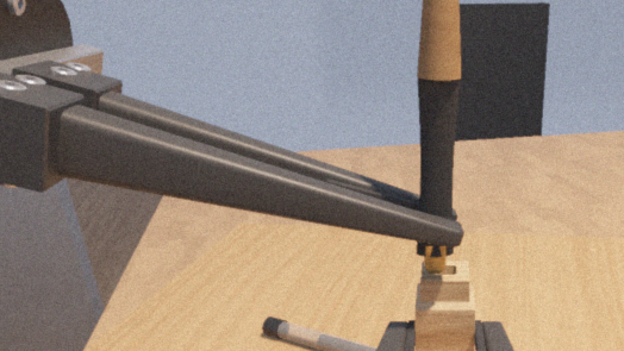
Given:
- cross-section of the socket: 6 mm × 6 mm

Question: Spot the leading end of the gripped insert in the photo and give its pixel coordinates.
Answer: (434, 270)
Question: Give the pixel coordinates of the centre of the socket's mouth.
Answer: (445, 269)
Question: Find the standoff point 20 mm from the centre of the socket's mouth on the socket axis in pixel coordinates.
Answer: (445, 196)
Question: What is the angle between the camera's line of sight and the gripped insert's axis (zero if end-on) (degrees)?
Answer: 64
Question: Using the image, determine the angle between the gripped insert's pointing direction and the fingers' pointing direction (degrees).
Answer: 74
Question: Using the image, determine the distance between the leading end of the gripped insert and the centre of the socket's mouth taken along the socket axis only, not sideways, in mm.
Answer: 0.2
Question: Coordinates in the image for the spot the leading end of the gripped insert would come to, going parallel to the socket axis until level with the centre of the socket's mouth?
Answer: (434, 271)
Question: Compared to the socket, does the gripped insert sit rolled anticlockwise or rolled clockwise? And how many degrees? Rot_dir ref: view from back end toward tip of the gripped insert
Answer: Hard to tell from this view: somewhere between 6° clockwise and 22° anticlockwise. A closer look or another angle would help.
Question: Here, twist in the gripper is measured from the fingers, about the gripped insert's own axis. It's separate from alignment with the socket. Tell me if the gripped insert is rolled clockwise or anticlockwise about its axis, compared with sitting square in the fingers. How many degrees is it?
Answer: Unclear from this view: probably between 21° clockwise and 7° anticlockwise. A closer look or another angle would help.
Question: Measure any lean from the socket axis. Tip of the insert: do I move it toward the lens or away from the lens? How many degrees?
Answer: Toward the lens, 2°
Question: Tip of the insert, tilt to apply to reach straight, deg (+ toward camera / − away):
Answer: 2°
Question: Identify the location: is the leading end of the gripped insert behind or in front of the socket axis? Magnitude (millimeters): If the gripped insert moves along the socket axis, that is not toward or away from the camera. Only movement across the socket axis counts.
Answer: 1.2 mm in front
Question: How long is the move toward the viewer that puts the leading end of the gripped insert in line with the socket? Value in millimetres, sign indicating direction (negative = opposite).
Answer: -1.2
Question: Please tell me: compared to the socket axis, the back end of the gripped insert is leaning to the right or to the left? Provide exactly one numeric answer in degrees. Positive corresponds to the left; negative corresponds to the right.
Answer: -2
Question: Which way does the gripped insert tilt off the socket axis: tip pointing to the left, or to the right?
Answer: left
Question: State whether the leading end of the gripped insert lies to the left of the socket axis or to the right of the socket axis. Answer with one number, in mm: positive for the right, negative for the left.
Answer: -2.8
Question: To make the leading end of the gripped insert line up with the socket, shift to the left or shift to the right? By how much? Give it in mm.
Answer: 2.8 mm right
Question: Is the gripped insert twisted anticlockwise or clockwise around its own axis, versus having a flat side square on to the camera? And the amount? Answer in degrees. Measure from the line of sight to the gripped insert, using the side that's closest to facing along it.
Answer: Unclear from this view: somewhere between 4° clockwise and 24° anticlockwise. A closer look or another angle would help.
